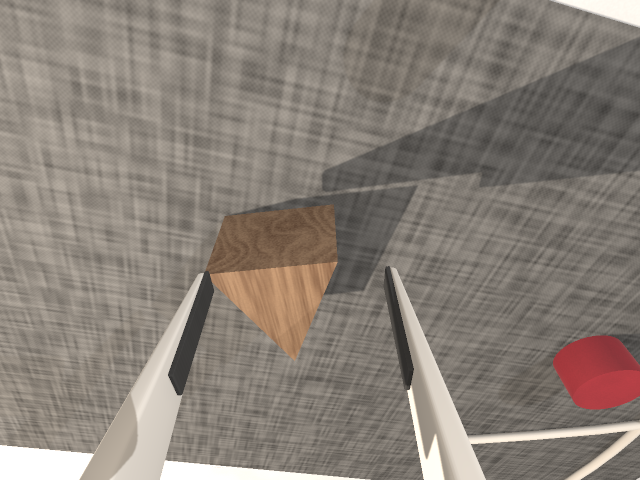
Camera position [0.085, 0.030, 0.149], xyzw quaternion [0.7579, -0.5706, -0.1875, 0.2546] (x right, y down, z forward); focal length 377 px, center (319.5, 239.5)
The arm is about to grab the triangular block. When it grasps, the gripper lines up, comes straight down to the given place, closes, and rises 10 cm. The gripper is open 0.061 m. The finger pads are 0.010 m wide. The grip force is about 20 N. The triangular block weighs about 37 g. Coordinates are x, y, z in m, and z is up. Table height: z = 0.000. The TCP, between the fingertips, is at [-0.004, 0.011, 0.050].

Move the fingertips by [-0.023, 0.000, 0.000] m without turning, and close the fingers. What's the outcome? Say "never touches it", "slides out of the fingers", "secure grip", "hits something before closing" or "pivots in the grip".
never touches it
